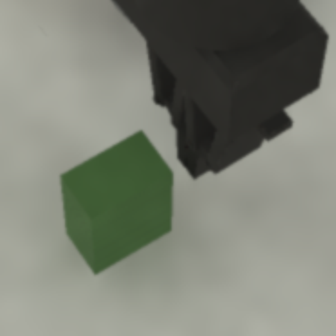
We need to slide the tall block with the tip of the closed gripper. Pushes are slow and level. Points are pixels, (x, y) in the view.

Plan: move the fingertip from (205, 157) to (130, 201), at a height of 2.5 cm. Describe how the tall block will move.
It slides along with almost no turn.
